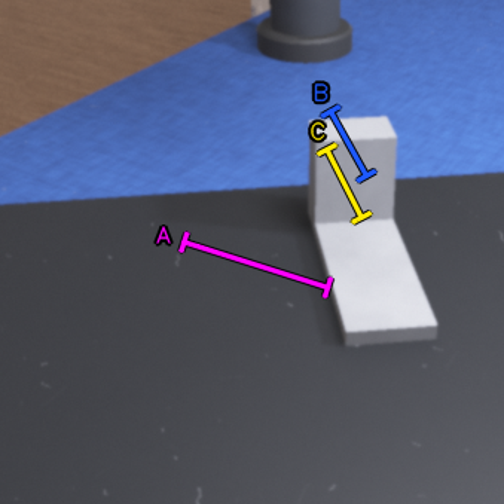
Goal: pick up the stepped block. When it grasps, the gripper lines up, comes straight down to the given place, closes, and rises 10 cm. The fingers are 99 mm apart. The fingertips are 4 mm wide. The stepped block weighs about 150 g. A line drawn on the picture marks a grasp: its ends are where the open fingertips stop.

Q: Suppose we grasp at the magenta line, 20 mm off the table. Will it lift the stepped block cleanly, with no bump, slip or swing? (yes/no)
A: no
